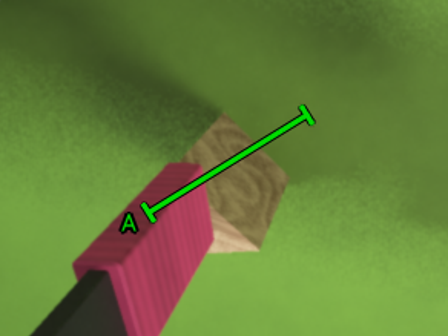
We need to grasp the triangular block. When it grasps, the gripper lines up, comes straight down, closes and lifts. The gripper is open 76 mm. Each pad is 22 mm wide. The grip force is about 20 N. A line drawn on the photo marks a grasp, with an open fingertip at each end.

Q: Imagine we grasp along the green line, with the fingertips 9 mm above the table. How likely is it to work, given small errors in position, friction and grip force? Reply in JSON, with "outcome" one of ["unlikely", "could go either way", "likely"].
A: {"outcome": "likely"}
